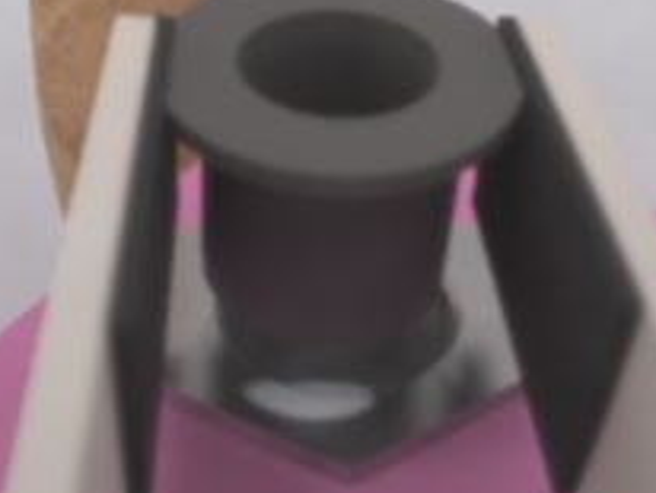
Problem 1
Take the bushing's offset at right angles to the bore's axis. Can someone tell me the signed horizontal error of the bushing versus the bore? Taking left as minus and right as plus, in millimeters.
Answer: -1.8 mm
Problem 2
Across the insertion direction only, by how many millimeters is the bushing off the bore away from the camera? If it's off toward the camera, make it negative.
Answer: -2.2 mm
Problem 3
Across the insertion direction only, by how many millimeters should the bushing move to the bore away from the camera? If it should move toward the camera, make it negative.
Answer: +2.2 mm
